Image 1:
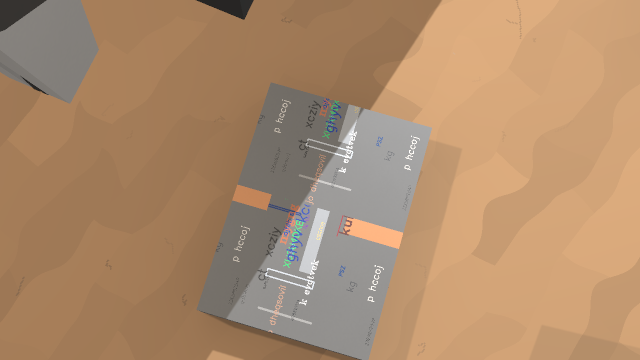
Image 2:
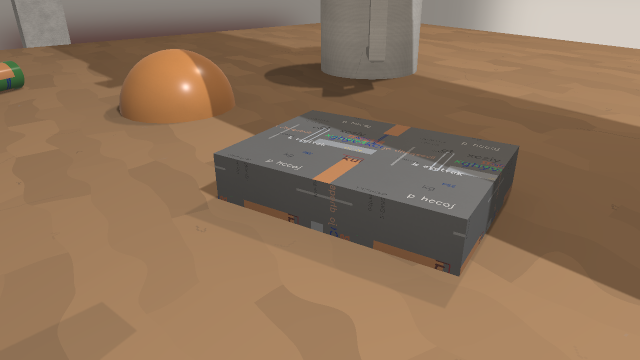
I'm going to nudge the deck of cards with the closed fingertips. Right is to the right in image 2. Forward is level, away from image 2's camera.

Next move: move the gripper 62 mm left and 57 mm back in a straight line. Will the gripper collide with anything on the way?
No
